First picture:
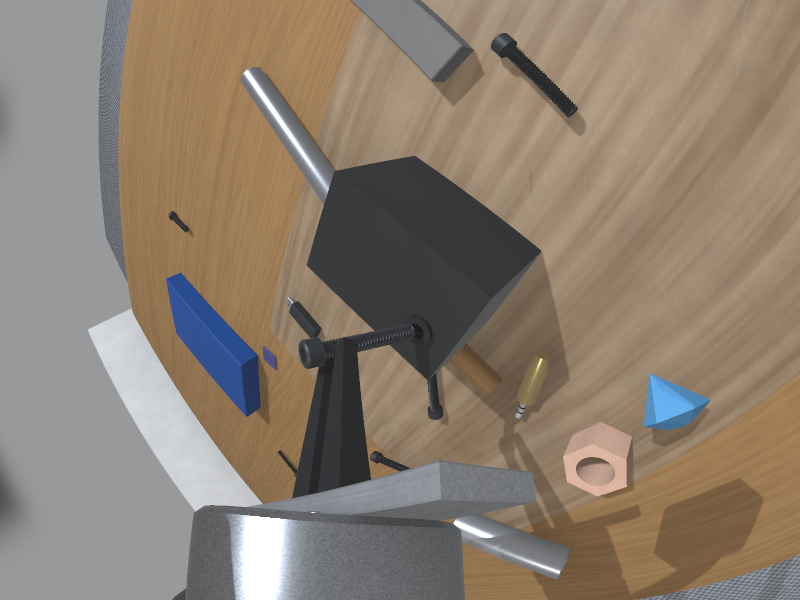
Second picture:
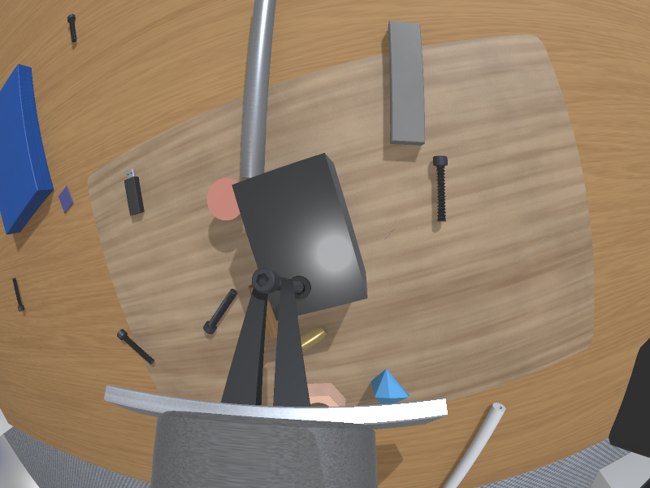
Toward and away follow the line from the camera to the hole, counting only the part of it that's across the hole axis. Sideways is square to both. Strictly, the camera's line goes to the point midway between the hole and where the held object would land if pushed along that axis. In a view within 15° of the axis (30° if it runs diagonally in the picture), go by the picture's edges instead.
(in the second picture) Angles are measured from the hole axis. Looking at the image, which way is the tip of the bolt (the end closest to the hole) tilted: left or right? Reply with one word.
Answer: right
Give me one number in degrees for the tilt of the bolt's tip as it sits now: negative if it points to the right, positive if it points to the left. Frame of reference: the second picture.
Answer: -7.7°
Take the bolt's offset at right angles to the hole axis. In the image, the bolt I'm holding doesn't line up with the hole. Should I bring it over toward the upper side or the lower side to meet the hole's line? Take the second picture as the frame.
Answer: lower
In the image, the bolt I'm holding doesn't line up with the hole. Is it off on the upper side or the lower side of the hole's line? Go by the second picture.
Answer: upper
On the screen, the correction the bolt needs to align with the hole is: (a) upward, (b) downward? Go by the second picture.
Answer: (b) downward
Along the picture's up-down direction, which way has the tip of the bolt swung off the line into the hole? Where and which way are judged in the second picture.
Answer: Downward
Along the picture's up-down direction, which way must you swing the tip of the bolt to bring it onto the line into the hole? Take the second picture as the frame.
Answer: Upward
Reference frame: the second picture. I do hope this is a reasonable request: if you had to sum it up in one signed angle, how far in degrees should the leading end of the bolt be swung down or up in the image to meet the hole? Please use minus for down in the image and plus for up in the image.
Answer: +20.1°
